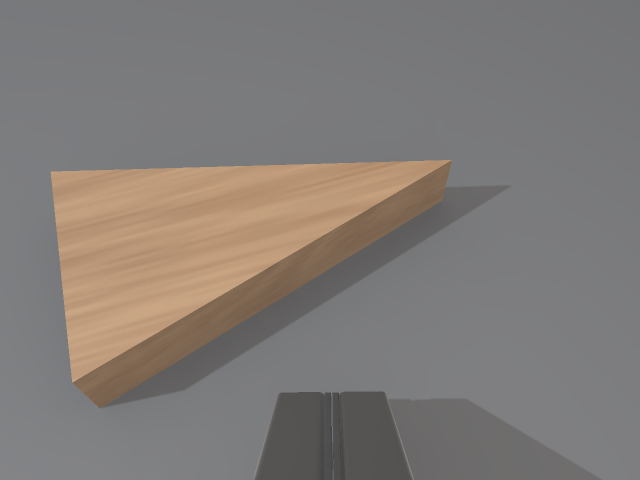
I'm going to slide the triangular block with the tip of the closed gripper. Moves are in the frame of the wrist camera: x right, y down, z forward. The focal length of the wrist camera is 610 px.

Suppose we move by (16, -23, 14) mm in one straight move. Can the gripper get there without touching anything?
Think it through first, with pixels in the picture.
Path of the gripper's tip: (332, 426) to (403, 302)
Height above the table: 12 mm to 12 mm
Nothing is in the way.
Answer: Yes.
